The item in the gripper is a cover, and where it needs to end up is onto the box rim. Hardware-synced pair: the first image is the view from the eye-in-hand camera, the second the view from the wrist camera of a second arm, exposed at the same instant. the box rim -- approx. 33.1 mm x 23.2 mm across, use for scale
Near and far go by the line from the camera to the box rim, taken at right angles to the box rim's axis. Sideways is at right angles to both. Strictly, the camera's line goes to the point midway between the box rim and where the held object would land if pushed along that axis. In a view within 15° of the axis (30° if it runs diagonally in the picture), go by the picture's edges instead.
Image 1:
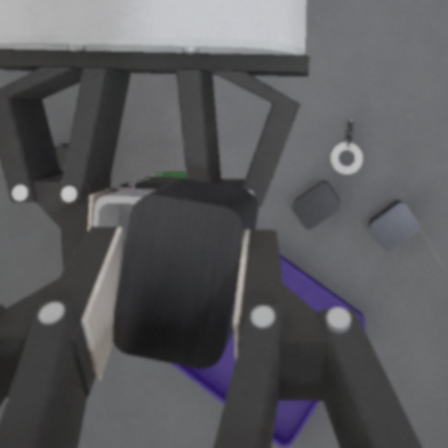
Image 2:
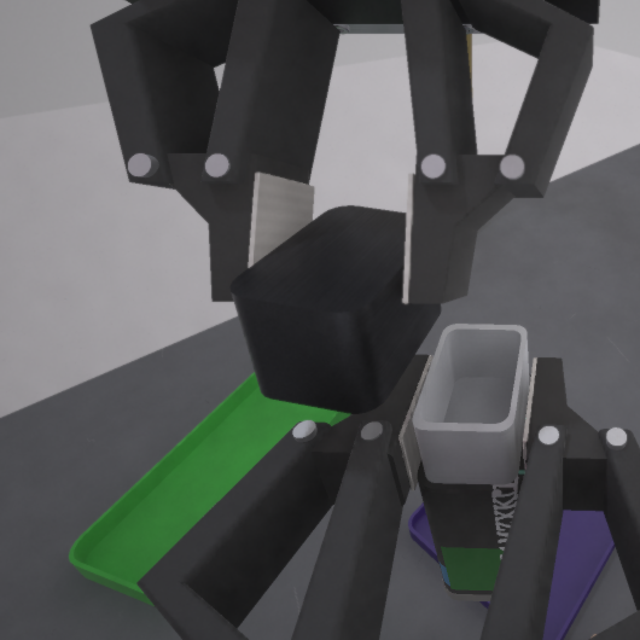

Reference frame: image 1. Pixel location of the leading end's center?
x=203, y=250
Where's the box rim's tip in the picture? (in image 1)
x=129, y=253
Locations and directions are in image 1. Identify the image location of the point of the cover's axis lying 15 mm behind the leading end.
x=188, y=267
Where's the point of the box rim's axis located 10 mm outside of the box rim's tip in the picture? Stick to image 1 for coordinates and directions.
x=118, y=261
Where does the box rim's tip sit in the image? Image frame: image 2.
x=475, y=371
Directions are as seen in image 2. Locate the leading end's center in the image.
x=360, y=343
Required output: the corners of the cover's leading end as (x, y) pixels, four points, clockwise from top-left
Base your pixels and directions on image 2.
x=350, y=287, x=447, y=303, x=375, y=419, x=247, y=395
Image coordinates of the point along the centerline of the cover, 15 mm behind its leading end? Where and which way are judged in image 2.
x=352, y=290
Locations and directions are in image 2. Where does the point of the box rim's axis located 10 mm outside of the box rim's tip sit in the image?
x=471, y=342
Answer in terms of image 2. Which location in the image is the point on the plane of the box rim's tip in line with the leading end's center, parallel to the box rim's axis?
x=372, y=383
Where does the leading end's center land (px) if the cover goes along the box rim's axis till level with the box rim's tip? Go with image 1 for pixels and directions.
x=211, y=240
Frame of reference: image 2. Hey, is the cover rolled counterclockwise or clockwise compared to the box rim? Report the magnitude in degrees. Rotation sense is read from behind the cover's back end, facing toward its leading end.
8 degrees clockwise
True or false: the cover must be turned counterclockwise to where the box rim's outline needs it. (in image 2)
True
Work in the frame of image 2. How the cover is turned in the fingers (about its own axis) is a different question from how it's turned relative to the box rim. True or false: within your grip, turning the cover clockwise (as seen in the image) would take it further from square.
True
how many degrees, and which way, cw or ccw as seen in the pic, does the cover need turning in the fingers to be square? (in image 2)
8° ccw
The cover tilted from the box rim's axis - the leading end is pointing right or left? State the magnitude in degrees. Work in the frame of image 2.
5 degrees left
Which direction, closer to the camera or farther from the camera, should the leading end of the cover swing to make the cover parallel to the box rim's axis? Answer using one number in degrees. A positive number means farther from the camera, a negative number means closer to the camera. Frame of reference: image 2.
2
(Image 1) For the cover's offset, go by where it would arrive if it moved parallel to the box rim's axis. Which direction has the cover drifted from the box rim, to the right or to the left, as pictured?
It has drifted to the right.
